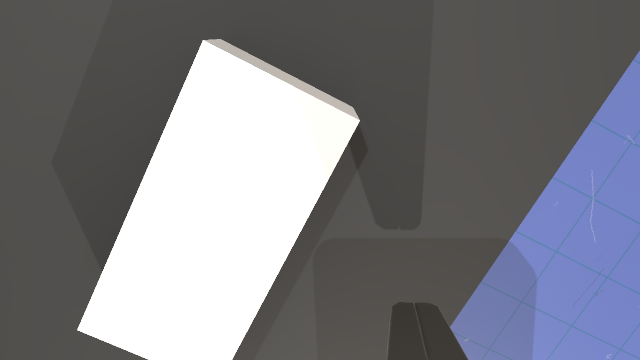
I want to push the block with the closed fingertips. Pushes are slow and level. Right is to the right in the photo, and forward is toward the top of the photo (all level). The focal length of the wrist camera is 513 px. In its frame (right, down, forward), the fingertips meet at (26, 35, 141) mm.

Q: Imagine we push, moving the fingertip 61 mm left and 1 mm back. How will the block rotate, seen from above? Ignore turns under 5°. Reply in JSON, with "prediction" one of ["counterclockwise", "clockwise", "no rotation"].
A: {"prediction": "clockwise"}

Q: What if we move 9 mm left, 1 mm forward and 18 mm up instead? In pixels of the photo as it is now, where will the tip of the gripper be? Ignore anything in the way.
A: (388, 342)

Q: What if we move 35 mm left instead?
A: (284, 309)
